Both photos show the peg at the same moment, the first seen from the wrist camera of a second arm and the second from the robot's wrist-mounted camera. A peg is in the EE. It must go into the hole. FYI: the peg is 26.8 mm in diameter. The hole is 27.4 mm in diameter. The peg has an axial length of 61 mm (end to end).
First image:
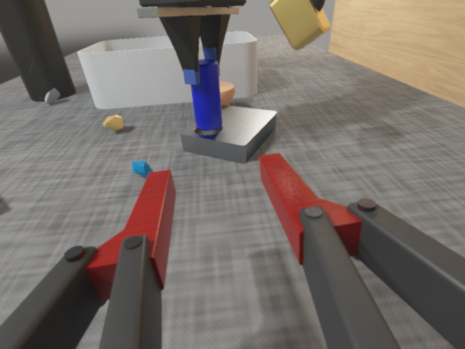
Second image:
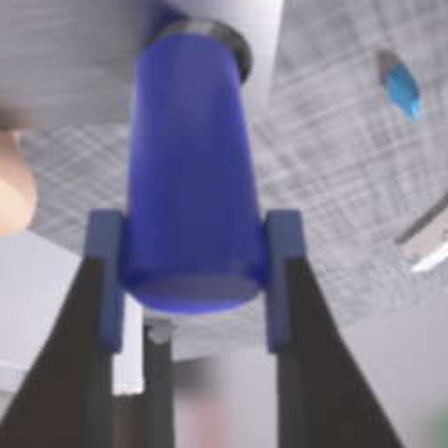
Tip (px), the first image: (209, 126)
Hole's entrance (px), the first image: (208, 128)
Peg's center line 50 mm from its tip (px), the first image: (204, 74)
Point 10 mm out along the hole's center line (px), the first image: (207, 119)
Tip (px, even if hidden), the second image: (185, 69)
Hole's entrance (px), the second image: (197, 65)
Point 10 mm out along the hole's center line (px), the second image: (199, 90)
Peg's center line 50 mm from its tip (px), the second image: (194, 241)
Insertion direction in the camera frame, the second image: [-0.05, -0.81, 0.59]
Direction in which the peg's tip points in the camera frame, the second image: [-0.05, -0.81, 0.59]
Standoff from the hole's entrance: 1.3 mm
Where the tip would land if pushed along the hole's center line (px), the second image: (185, 66)
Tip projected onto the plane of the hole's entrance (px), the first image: (209, 127)
